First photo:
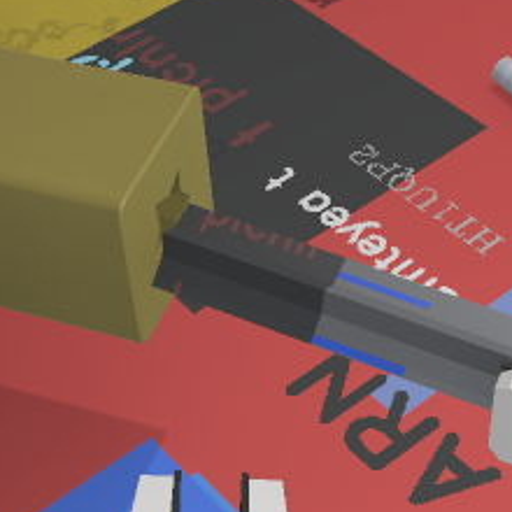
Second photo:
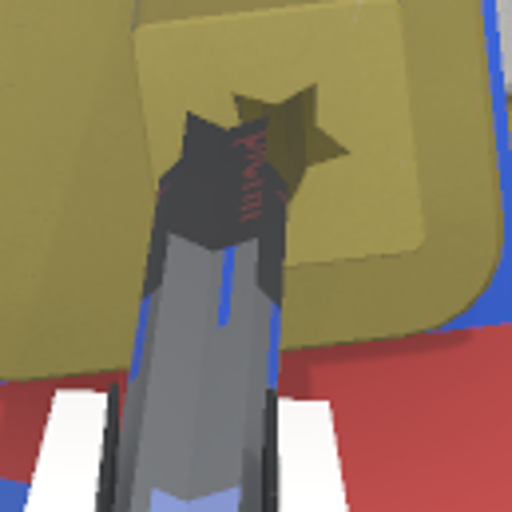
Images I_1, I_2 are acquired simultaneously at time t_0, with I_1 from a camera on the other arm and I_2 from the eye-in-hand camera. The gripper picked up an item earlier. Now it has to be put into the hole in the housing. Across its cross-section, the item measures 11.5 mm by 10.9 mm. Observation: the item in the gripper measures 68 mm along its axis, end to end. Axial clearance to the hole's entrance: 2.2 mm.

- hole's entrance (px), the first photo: (172, 216)
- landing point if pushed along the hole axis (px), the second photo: (225, 152)
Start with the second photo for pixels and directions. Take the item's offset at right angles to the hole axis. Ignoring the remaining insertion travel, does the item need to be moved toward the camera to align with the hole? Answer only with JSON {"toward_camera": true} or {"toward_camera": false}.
{"toward_camera": true}
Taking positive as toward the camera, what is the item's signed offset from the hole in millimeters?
-0.9 mm
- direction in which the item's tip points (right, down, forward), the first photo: [-0.91, -0.31, 0.27]
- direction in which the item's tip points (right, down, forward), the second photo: [0.04, -0.41, 0.91]
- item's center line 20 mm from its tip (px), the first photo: (321, 302)
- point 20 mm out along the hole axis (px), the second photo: (284, 234)
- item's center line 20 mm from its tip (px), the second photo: (212, 280)
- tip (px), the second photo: (225, 162)
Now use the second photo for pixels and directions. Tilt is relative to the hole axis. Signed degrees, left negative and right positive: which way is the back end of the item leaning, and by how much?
-3°
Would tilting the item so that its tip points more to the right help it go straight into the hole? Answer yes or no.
no
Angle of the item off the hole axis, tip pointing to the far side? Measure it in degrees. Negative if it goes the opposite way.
-6
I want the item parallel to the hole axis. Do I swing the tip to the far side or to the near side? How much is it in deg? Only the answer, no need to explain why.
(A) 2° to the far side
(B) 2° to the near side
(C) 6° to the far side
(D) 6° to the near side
C
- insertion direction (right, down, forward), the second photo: [-0.01, -0.31, 0.95]
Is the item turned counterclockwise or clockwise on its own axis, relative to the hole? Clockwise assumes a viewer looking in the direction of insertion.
clockwise
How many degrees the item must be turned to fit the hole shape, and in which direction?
10° counterclockwise
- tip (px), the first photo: (173, 248)
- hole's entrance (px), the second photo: (280, 142)
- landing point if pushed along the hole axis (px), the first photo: (156, 244)
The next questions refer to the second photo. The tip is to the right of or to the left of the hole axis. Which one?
left
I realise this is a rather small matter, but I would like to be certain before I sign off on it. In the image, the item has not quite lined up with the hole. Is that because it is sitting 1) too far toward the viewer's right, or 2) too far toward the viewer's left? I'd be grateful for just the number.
2
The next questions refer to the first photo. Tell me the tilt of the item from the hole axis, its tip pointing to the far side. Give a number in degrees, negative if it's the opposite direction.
-2
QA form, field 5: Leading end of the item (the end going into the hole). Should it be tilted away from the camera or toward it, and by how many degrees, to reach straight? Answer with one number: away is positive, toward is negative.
2°
